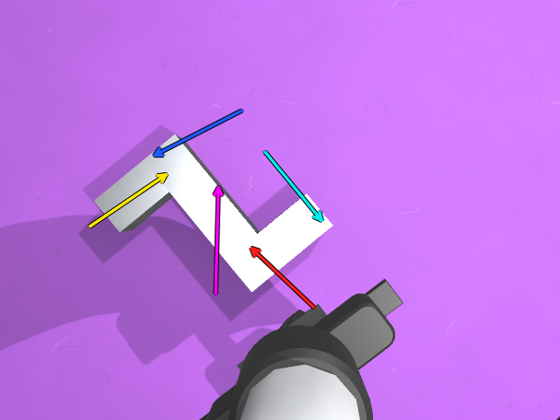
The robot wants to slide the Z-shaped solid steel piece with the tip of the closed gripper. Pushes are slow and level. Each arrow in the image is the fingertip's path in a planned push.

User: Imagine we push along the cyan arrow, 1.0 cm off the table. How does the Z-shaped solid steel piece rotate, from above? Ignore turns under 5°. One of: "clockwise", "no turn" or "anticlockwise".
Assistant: clockwise
